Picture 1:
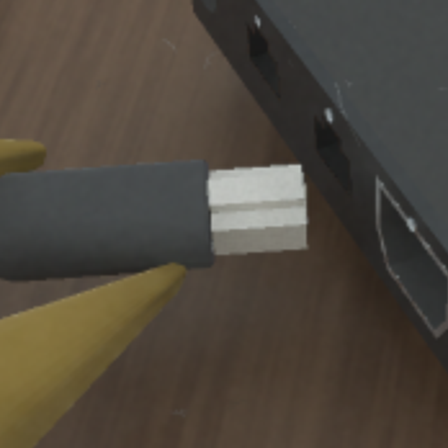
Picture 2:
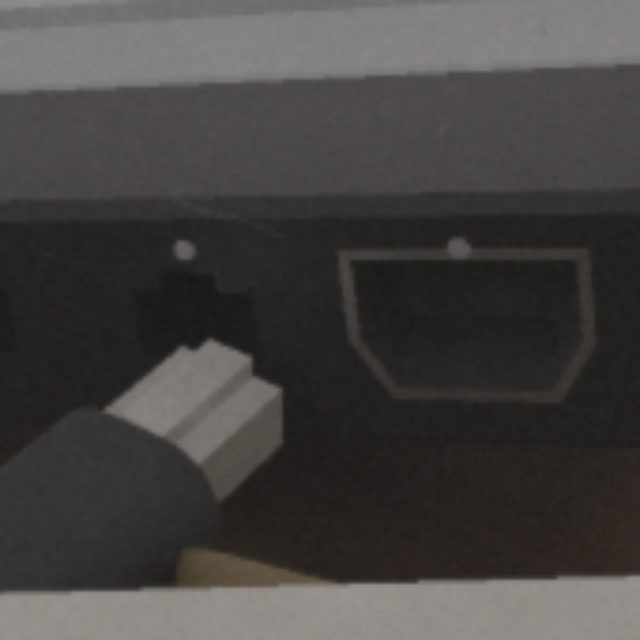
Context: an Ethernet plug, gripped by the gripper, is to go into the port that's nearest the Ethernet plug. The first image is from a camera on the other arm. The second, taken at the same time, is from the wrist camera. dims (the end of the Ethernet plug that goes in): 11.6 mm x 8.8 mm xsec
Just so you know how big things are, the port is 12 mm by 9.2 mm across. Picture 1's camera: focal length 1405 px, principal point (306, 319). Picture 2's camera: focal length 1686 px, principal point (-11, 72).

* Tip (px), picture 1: (305, 206)
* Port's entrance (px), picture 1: (332, 156)
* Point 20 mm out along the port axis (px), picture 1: (217, 196)
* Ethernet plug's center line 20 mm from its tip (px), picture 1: (179, 215)
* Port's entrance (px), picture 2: (197, 322)
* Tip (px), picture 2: (232, 393)
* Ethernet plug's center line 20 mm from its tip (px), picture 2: (108, 502)
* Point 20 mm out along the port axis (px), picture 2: (146, 433)
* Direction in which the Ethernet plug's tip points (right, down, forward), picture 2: [0.66, -0.37, 0.65]
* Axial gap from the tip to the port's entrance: 7 mm
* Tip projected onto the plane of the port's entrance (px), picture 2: (248, 355)
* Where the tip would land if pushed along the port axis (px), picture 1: (346, 191)
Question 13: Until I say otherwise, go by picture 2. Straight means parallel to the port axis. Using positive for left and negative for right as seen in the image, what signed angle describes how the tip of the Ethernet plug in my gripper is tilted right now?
-19°
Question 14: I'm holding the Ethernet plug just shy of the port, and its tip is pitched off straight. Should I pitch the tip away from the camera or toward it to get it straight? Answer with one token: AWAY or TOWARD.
AWAY
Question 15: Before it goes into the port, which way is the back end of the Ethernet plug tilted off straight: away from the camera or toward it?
The back end is tilted 10° away from the camera.
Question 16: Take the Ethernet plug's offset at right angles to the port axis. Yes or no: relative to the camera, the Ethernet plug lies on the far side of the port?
Yes
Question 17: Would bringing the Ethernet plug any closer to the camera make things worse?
No
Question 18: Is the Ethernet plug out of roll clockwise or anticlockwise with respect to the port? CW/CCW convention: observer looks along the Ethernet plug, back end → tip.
Clockwise
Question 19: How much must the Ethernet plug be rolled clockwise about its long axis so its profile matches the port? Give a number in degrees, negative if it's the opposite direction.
-9
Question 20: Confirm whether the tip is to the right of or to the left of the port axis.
Right
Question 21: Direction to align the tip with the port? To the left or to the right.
Left
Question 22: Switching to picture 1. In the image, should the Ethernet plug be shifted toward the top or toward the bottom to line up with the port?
Toward the top
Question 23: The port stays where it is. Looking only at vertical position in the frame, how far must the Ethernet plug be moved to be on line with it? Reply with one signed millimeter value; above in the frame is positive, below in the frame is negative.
+6 mm
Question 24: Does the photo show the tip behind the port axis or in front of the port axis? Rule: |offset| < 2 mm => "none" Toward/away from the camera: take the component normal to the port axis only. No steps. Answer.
none
